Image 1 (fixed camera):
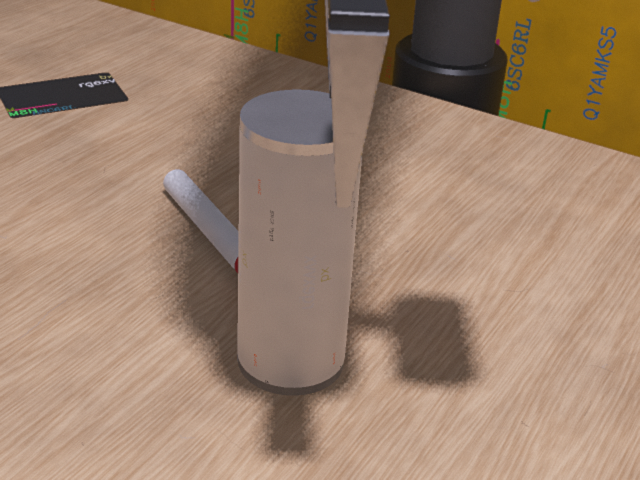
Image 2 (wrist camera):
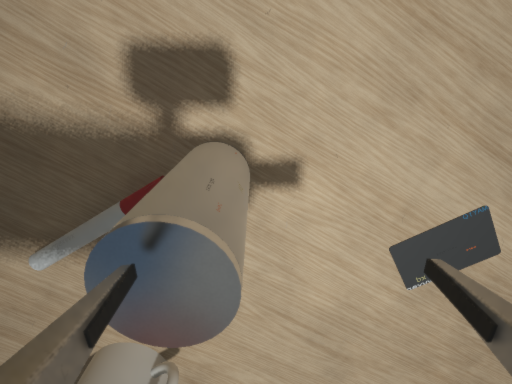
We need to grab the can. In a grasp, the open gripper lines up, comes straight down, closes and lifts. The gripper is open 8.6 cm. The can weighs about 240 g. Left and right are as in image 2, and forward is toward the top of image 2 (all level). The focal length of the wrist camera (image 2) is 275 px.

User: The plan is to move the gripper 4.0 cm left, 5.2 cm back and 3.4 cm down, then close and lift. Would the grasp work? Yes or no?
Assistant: No

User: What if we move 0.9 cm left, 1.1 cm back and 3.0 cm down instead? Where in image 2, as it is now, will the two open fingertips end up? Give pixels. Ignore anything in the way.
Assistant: (147, 248) and (355, 244)

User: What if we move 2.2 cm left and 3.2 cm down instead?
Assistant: (115, 221) and (326, 217)
